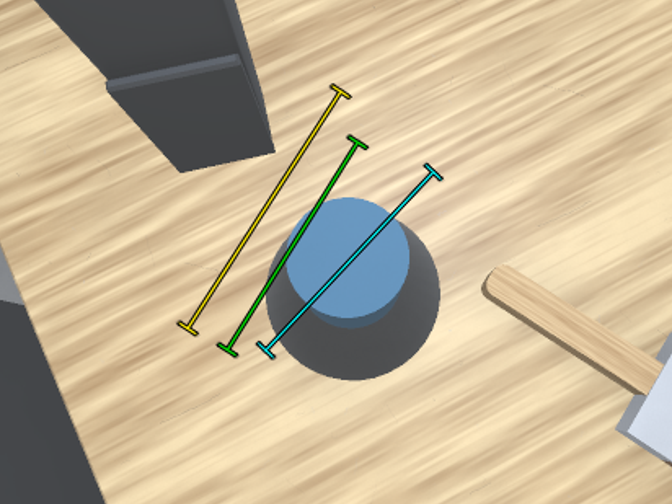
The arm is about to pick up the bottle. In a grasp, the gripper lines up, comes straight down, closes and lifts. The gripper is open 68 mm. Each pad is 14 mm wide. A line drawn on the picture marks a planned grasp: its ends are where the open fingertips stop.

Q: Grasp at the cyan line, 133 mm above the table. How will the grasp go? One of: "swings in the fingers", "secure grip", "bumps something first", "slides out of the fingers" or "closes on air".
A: secure grip
